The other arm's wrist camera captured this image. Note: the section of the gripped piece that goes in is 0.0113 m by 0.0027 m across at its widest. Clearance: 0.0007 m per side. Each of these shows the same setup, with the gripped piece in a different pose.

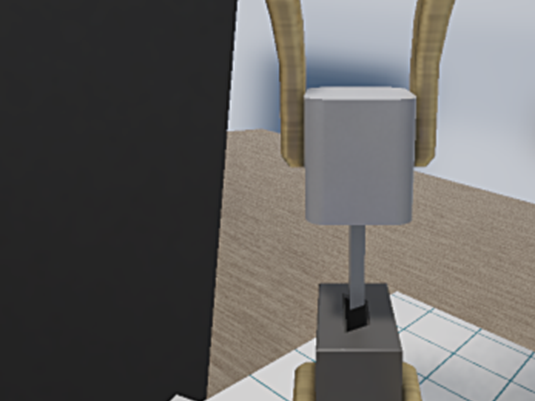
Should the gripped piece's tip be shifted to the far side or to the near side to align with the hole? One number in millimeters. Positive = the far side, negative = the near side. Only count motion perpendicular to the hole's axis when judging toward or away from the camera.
0.0
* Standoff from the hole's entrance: 3.5 mm

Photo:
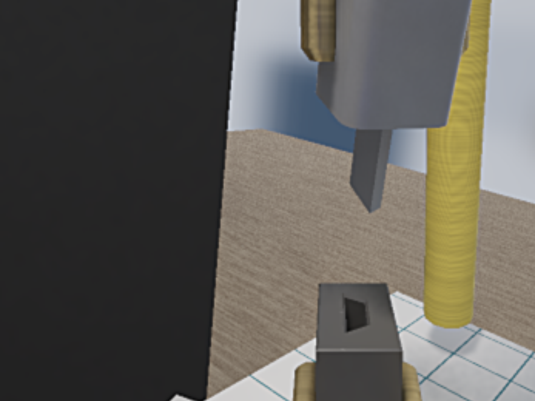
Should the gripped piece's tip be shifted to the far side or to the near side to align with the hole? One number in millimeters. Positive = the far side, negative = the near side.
-0.2
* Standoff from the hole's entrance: 23.1 mm

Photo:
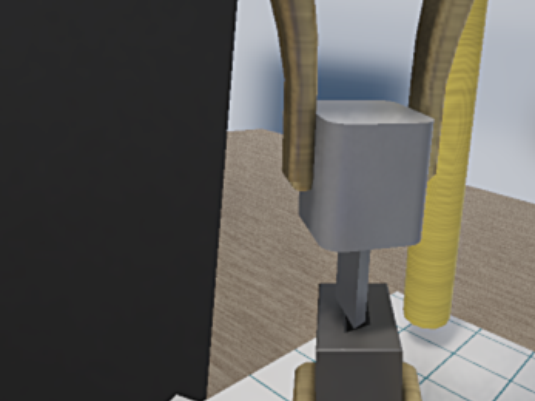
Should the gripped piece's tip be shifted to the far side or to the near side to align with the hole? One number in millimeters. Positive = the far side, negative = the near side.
+1.7
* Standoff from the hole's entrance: 0.9 mm

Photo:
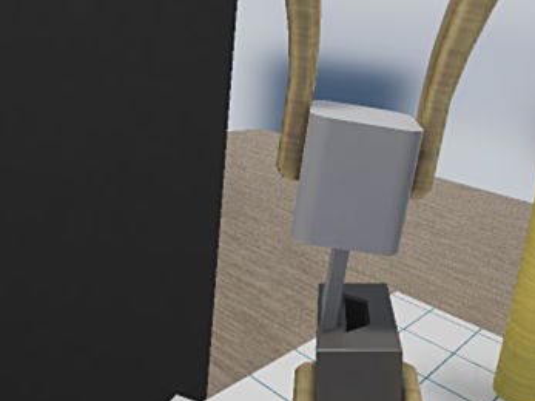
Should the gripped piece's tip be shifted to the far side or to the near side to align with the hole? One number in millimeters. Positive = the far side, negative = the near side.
+2.7
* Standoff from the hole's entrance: 0.6 mm

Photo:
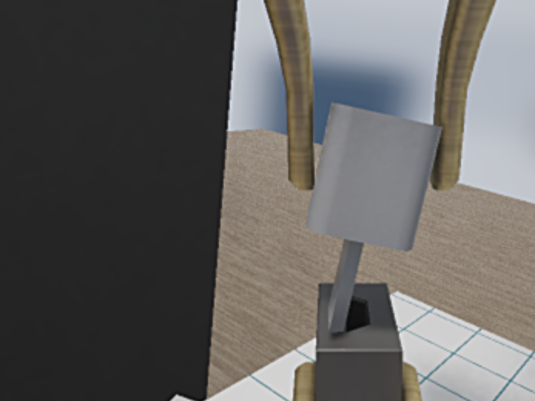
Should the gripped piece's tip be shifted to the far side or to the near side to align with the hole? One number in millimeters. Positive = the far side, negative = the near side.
+5.3
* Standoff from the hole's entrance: 0.9 mm

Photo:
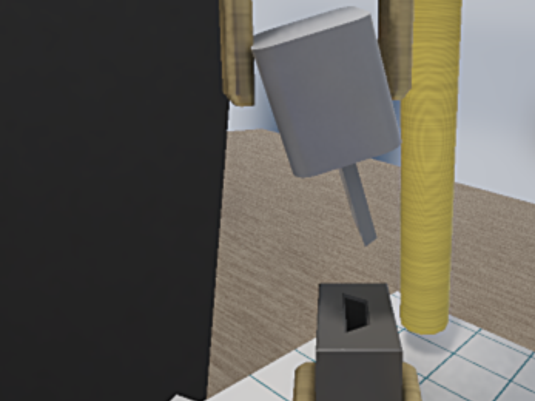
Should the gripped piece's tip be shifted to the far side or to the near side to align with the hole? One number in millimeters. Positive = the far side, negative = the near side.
+0.2
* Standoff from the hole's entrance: 16.8 mm

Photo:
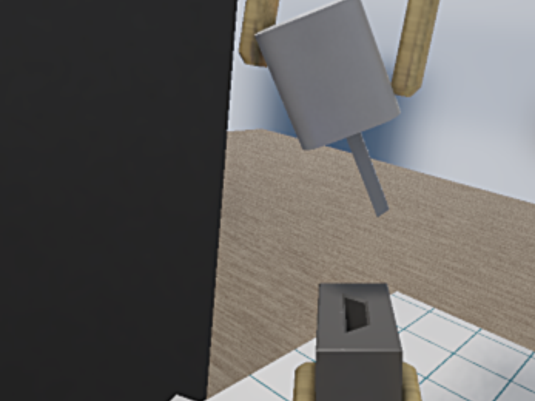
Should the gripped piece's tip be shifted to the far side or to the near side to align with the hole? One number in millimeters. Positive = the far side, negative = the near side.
-6.4
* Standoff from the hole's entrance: 20.0 mm
